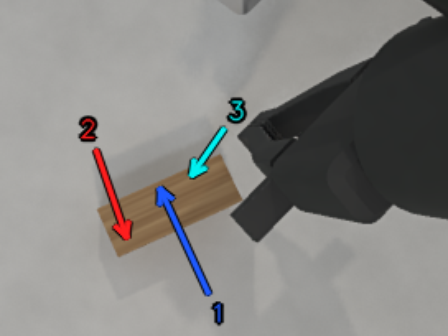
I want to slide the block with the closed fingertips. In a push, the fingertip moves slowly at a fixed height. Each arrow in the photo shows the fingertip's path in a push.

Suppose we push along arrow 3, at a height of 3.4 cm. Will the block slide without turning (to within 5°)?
No.
